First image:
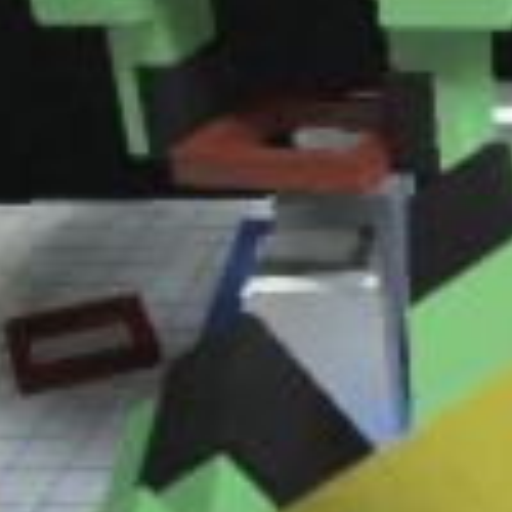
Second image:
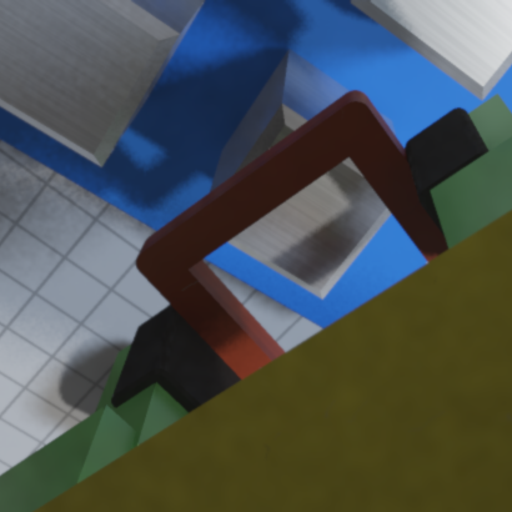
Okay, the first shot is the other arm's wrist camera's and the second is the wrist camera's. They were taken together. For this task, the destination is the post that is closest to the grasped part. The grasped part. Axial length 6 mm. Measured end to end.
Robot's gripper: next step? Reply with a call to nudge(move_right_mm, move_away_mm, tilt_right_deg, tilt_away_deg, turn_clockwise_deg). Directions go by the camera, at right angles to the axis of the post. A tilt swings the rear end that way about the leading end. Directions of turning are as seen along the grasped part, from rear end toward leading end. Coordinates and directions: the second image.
nudge(-3.7, 0.2, 1, 1, -19)
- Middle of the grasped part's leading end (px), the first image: (312, 154)
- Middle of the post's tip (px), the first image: (315, 251)
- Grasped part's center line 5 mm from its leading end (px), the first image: (309, 127)
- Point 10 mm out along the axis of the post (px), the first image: (309, 202)
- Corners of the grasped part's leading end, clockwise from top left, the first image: (170, 185), (265, 120), (446, 125), (368, 195)
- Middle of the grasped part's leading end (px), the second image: (327, 269)
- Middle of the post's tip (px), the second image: (303, 212)
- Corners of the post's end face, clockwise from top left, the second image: (285, 124), (394, 197), (319, 291), (214, 227)
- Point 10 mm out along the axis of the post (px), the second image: (302, 239)
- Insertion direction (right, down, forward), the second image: [-0.01, -0.50, 0.86]
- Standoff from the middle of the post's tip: 20.3 mm
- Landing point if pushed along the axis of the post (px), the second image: (325, 212)
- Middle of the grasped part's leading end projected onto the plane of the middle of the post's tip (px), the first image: (325, 256)

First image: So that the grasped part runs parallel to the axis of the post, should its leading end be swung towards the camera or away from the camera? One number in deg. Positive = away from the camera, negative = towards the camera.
2
